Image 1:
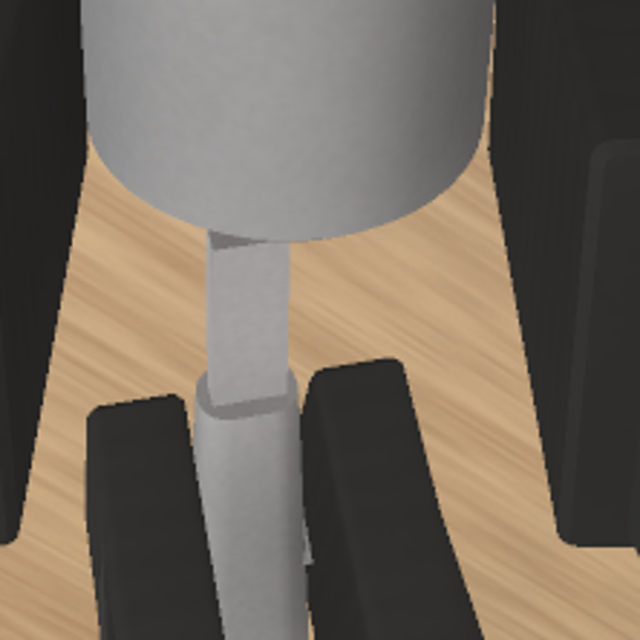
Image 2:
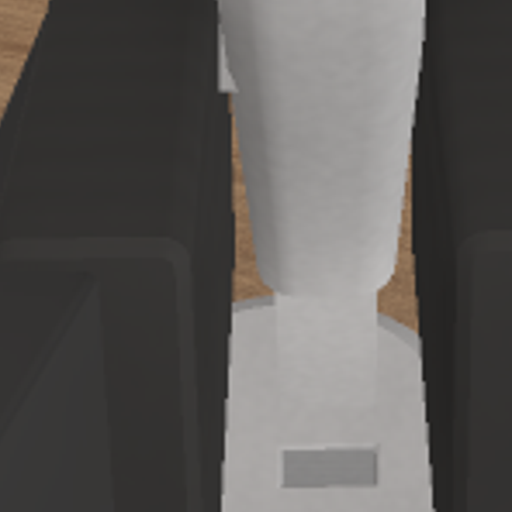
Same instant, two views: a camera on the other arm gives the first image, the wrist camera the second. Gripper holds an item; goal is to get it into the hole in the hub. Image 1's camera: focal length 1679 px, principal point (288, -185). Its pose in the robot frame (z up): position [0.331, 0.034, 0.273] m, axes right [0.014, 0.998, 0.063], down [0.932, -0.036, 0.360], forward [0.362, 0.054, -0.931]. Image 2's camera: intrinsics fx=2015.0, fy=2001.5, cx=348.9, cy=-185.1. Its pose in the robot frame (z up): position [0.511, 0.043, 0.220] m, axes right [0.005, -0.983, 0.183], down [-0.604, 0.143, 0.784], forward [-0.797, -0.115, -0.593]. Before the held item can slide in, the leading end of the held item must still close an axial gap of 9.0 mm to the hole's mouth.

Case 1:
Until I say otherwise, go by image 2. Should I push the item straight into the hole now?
Yes. It's lined up and straight, so slide it straight in.

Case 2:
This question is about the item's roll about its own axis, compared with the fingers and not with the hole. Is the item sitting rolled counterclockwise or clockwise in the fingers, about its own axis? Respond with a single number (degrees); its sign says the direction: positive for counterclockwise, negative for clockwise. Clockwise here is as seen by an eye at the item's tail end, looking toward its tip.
0.0

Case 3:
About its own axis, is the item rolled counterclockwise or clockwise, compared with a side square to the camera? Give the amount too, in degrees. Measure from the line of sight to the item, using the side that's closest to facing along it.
counterclockwise, 0.1°
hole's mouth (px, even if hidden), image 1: (248, 129)
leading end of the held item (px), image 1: (247, 234)
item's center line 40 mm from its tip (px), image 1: (246, 621)
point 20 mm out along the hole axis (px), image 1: (246, 352)
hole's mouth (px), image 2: (328, 465)
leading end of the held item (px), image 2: (327, 391)
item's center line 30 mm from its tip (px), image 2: (323, 75)
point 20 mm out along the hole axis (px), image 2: (327, 288)
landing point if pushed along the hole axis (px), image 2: (328, 465)
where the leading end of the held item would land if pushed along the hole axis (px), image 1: (248, 129)

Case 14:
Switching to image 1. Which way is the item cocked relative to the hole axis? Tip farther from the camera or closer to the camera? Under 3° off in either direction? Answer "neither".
neither

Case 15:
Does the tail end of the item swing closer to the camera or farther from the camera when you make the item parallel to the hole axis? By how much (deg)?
farther, 0.3°
